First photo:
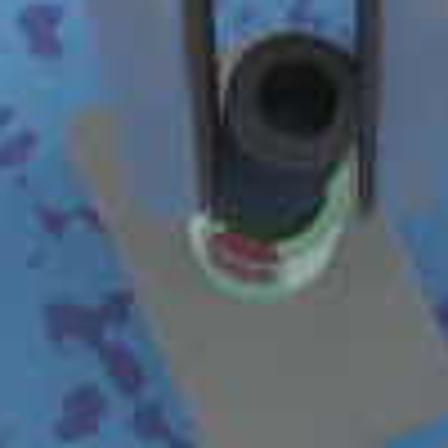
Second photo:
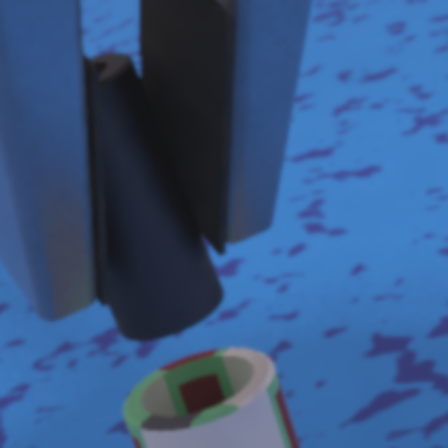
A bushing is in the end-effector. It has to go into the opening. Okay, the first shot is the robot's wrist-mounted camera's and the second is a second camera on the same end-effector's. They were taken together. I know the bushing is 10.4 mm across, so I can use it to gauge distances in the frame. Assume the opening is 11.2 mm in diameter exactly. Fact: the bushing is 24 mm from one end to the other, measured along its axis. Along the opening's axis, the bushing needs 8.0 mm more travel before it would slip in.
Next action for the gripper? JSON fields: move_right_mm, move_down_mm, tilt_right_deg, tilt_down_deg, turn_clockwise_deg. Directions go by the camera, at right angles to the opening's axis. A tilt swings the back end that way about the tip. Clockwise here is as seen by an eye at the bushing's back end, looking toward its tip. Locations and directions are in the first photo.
{"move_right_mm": 0.0, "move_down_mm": 0.0, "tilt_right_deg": -4, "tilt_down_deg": 0, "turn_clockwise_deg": 0}
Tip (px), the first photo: [270, 165]
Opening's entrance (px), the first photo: [268, 182]
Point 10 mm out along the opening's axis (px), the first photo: [270, 160]
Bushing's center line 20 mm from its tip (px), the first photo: [292, 111]
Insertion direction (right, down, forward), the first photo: [-0.05, 0.19, 0.98]
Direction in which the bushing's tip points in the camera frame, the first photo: [-0.11, 0.19, 0.98]
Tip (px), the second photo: [171, 311]
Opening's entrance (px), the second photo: [197, 385]
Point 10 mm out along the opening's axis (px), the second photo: [165, 291]
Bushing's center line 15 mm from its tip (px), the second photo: [112, 167]
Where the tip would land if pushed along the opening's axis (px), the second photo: [196, 385]
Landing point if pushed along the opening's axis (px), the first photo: [268, 183]
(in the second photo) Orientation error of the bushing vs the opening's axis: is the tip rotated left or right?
Right
